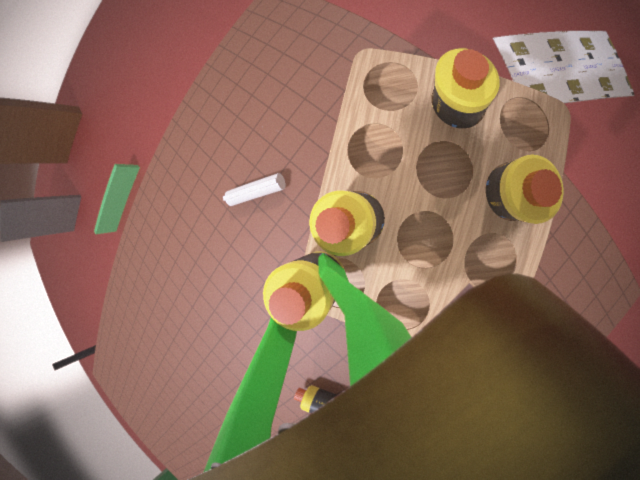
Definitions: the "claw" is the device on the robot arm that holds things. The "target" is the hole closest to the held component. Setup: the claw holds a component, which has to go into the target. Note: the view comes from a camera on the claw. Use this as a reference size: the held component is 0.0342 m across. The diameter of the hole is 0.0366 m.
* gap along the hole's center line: 4.4 mm
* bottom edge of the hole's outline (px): [338, 308]
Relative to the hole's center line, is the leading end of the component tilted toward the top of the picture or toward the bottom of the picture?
down
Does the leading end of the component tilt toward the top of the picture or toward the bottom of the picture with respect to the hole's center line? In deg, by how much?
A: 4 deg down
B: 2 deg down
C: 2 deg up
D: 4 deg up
A
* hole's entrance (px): [339, 283]
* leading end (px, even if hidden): [321, 275]
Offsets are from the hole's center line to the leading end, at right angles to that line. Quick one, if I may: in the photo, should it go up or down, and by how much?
Down, 5.6 mm
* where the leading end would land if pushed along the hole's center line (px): [323, 274]
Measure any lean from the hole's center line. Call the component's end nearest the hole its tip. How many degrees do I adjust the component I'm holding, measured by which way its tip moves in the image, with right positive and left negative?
8°
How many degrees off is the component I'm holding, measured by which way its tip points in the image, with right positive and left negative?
-8°
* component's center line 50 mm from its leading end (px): [300, 293]
